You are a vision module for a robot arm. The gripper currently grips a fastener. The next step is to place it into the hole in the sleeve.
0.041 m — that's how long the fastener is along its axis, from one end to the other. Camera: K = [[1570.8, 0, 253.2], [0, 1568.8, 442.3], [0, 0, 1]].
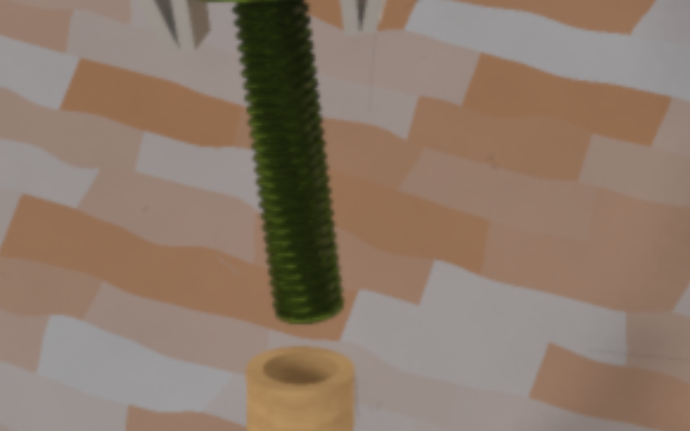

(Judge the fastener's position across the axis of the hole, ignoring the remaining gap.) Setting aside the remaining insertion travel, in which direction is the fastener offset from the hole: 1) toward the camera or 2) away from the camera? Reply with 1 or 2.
1

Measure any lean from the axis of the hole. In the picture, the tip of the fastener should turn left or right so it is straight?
left

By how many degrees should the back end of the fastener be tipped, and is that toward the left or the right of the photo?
6.9°, toward the right.

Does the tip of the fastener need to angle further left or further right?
Further left

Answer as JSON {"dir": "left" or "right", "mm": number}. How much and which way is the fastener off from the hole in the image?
{"dir": "right", "mm": 1.0}

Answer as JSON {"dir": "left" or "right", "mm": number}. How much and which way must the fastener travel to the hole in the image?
{"dir": "left", "mm": 1.0}

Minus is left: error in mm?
1.0 mm
